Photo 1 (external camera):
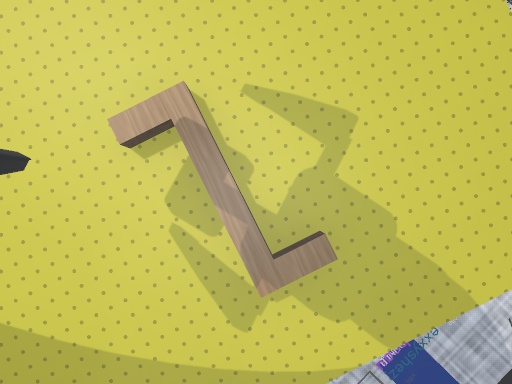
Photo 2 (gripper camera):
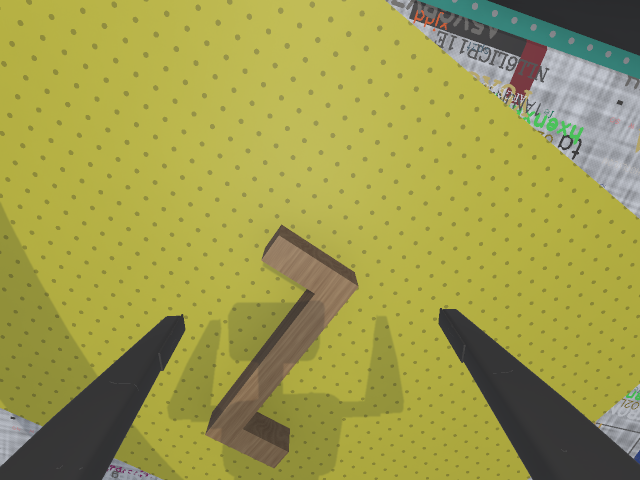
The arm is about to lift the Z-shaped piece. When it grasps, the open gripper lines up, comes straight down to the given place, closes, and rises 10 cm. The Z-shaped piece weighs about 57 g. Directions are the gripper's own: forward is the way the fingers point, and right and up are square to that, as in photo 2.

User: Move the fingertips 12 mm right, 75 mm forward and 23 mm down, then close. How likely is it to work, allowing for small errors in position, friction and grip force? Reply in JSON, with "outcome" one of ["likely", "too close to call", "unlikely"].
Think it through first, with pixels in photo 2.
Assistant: Open fingertips: (247, 288) and (414, 284)
Their height above the table: 23 mm
Way in: clear.
Between the pads: nothing. They close 2 mm short of it.
Answer: {"outcome": "unlikely"}

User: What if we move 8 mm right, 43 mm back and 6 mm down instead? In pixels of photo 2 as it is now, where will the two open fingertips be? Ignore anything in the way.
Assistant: (168, 418) and (510, 407)

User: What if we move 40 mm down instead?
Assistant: (196, 403) and (430, 396)

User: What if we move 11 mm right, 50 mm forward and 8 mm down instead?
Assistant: (237, 284) and (428, 279)

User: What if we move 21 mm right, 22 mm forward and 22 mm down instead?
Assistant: (249, 336) and (462, 330)

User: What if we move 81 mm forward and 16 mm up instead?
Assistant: (223, 222) and (397, 218)

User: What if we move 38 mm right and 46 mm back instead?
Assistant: (268, 406) and (619, 395)

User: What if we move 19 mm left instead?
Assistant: (135, 323) and (391, 316)

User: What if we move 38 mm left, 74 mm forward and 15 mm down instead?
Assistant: (160, 278) and (332, 274)
